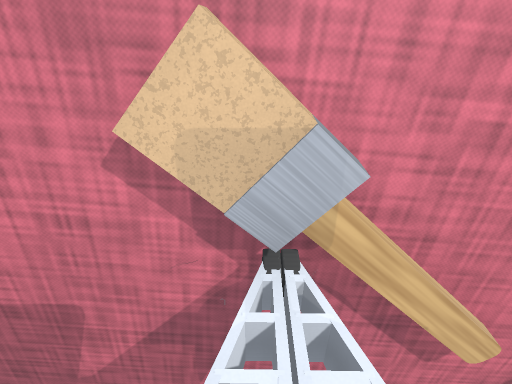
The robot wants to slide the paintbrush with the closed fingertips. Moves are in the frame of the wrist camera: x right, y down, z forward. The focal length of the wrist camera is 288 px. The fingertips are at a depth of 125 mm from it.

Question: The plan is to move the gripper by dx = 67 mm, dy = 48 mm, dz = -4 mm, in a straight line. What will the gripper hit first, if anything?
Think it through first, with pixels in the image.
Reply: Path of the gripper's tip: [279, 261] to [438, 377]
Height above the table: 5 mm to 31 mm
Nothing is in the way.
Answer: Nothing
